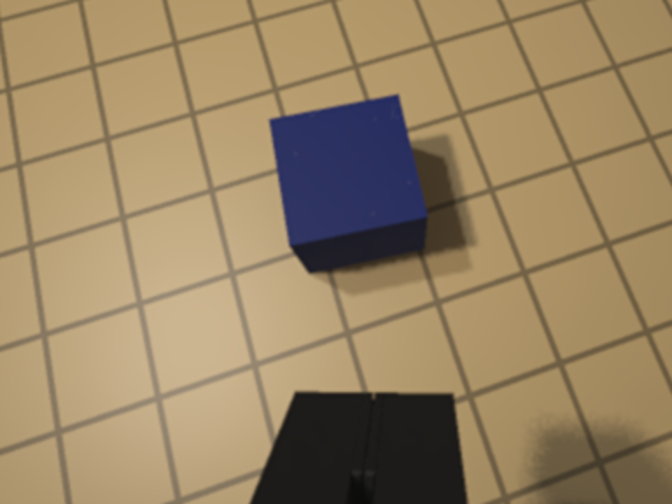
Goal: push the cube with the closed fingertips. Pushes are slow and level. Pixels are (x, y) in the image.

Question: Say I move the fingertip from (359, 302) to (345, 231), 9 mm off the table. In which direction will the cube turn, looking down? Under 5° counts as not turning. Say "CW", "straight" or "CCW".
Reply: CW
